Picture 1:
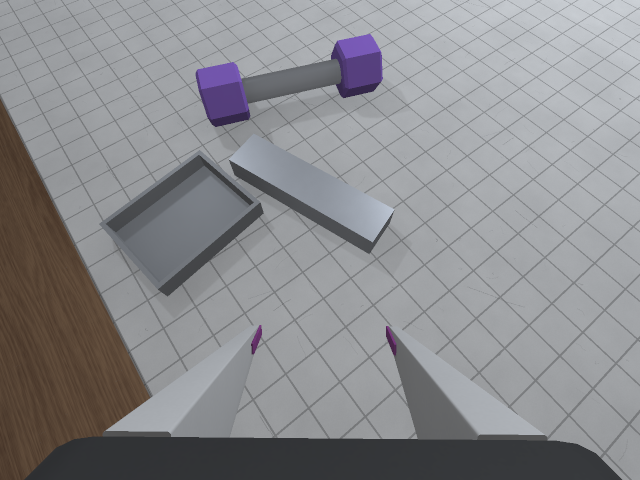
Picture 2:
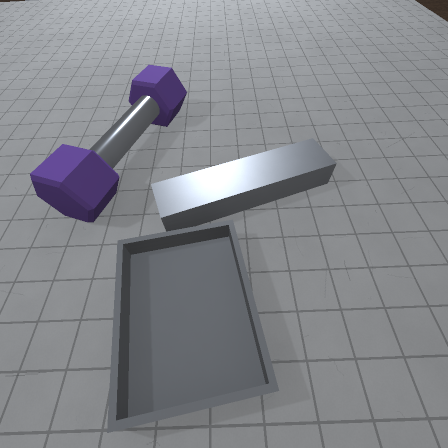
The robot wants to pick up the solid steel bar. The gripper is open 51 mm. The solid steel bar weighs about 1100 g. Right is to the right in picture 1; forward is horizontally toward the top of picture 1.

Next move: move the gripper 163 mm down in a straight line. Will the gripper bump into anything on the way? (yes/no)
yes
